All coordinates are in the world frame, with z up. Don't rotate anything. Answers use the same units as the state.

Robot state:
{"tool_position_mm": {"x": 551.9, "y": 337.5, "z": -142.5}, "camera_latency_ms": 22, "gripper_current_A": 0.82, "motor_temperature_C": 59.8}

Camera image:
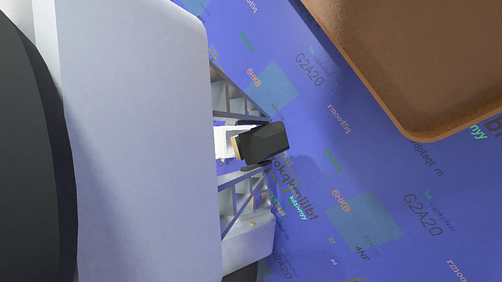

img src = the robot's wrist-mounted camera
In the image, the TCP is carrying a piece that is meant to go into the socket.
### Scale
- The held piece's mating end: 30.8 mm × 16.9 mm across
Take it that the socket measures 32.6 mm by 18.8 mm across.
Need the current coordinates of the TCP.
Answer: {"x": 551.9, "y": 337.5, "z": -142.5}
